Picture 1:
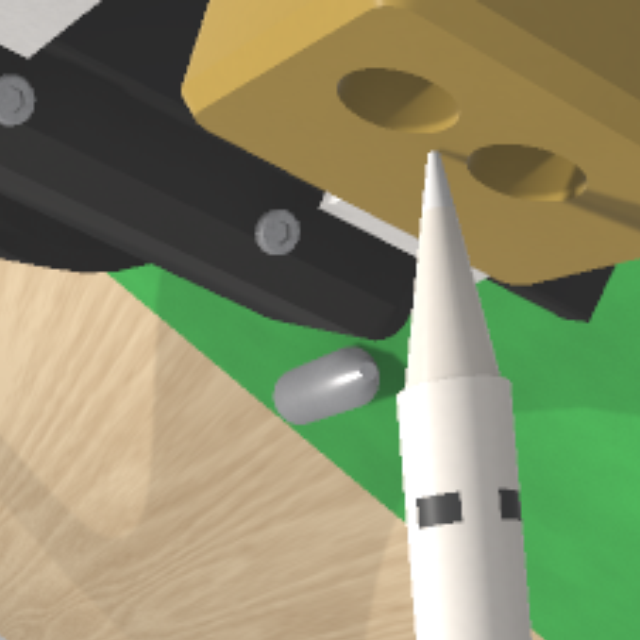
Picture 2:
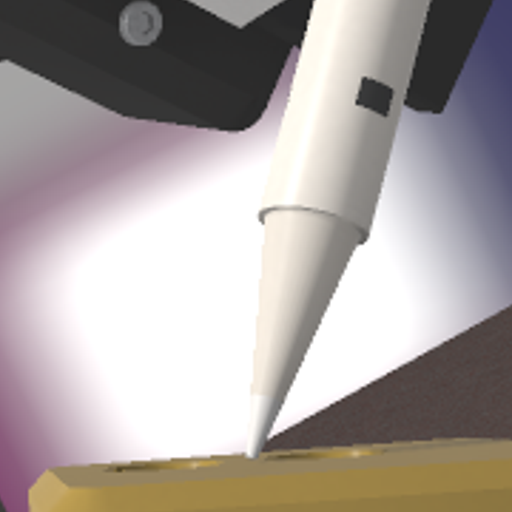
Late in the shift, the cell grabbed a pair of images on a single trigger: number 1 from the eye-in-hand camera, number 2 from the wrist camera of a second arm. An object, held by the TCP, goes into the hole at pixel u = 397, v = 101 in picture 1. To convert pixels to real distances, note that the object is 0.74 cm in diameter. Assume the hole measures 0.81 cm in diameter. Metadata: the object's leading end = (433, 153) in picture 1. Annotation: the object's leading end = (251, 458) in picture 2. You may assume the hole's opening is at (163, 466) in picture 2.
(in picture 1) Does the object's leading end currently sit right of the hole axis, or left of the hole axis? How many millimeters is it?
3.3 mm right

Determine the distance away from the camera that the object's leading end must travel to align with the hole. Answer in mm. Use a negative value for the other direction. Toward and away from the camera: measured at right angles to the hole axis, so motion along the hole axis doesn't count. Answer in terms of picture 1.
-5.2

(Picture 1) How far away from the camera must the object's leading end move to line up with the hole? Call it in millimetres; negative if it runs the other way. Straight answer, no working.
-5.2

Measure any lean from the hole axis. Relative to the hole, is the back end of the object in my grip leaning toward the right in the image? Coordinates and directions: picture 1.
Yes

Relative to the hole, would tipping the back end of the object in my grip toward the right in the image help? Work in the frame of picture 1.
No

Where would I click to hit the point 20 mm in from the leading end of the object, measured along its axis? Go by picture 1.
(457, 446)

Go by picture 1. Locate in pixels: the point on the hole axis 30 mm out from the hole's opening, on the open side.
(257, 545)

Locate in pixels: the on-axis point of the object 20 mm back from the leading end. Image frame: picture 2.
(326, 173)

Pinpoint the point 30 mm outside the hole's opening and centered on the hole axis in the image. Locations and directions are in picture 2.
(133, 20)

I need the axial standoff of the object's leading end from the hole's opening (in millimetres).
0.3

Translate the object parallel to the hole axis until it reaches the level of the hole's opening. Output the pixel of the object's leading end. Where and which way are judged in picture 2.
(251, 462)

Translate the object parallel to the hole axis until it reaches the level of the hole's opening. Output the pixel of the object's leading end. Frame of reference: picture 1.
(434, 149)
